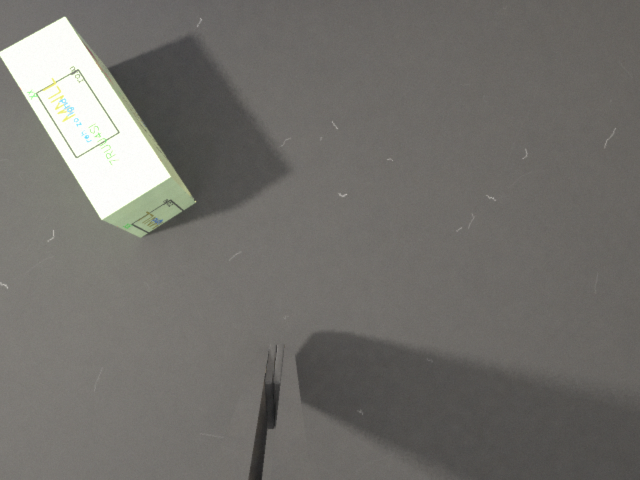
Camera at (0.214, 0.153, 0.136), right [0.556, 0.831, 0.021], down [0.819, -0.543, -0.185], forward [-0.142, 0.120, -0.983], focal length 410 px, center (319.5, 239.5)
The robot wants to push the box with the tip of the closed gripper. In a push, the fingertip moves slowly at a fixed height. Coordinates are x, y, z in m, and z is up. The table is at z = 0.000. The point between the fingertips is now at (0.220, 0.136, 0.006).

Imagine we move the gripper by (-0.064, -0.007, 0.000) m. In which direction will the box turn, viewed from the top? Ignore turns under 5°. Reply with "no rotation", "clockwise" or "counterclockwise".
no rotation

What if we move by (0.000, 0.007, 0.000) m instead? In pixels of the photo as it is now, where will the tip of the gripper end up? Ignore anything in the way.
(297, 352)

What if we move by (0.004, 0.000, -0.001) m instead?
(286, 378)
